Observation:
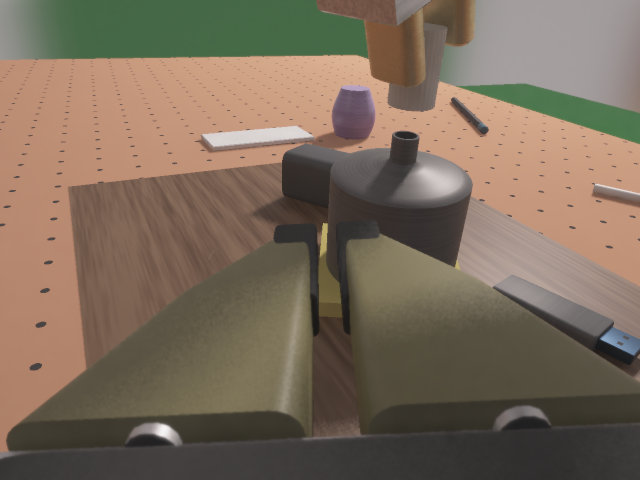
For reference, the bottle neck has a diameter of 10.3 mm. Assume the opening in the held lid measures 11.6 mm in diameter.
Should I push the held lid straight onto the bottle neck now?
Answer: Yes. It's lined up and straight, so push it straight on.
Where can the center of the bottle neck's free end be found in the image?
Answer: [406, 135]
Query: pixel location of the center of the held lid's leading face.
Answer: [410, 104]
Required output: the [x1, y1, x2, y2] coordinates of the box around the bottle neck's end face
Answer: [392, 130, 419, 140]
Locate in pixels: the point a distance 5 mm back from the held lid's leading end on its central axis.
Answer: [412, 90]
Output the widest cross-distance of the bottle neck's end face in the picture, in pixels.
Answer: 28 px
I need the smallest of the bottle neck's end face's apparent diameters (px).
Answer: 9 px
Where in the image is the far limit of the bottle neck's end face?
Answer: [406, 130]
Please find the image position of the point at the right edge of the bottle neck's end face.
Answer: [419, 136]
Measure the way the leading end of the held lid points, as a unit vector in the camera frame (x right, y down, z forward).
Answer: [-0.04, 0.85, 0.53]
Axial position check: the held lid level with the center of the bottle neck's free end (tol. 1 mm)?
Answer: No
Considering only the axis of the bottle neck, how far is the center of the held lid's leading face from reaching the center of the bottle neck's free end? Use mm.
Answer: 11.7 mm
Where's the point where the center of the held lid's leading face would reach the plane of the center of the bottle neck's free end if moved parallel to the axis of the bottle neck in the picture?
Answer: [406, 135]
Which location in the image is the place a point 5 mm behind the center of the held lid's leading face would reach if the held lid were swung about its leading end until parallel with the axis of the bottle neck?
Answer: [412, 90]
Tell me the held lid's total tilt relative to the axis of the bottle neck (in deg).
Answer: 0°
